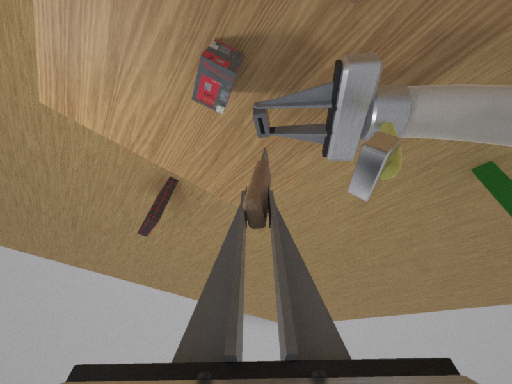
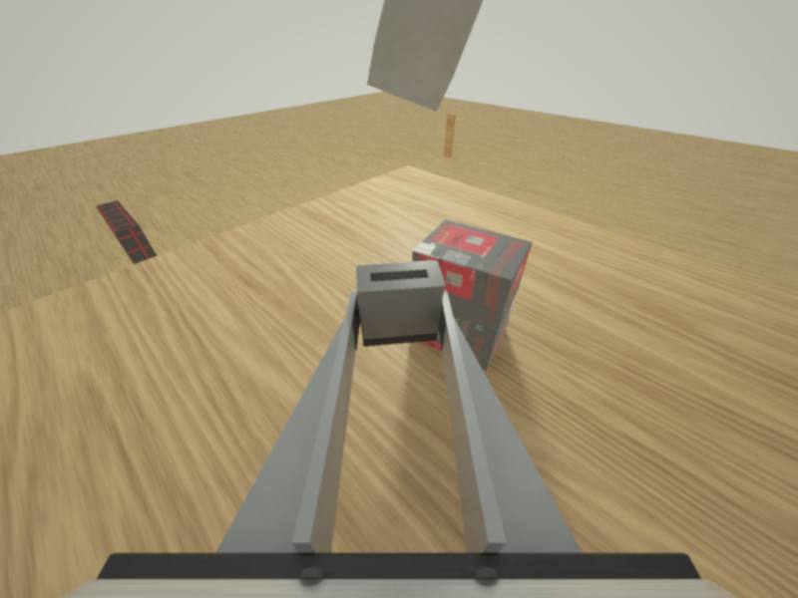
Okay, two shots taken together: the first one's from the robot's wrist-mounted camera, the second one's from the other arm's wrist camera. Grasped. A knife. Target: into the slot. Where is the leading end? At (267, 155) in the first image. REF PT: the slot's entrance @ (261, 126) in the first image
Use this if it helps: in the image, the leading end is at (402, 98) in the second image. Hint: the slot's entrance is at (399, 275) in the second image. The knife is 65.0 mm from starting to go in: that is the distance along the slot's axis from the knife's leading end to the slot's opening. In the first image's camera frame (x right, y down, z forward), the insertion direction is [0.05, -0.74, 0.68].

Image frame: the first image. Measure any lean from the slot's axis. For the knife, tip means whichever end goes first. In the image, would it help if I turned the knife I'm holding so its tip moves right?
No
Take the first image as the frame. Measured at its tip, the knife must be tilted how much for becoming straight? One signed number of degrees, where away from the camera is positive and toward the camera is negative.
-19°
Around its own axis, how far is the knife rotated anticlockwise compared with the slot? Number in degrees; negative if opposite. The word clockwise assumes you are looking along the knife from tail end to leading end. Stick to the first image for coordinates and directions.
2
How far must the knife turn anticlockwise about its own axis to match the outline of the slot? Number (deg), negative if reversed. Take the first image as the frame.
-2
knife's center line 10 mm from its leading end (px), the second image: (417, 51)
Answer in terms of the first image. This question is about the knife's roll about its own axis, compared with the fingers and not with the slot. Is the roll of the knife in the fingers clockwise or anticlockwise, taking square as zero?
anticlockwise
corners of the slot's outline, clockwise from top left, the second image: (369, 272), (426, 269), (429, 277), (370, 281)
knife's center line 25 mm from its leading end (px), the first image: (265, 162)
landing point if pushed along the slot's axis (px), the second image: (400, 289)
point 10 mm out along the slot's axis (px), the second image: (399, 255)
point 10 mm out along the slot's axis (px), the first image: (261, 130)
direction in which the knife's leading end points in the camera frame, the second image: [-0.34, 0.70, 0.63]
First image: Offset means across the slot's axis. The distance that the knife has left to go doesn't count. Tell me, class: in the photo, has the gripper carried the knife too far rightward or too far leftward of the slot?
It has carried it too far rightward.
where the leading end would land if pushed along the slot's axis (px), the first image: (268, 125)
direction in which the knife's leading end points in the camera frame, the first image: [0.12, -0.47, 0.87]
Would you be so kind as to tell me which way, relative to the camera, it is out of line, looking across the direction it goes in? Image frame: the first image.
Toward the camera
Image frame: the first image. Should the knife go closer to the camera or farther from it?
Farther
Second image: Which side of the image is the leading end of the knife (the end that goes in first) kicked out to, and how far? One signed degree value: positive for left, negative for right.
19°
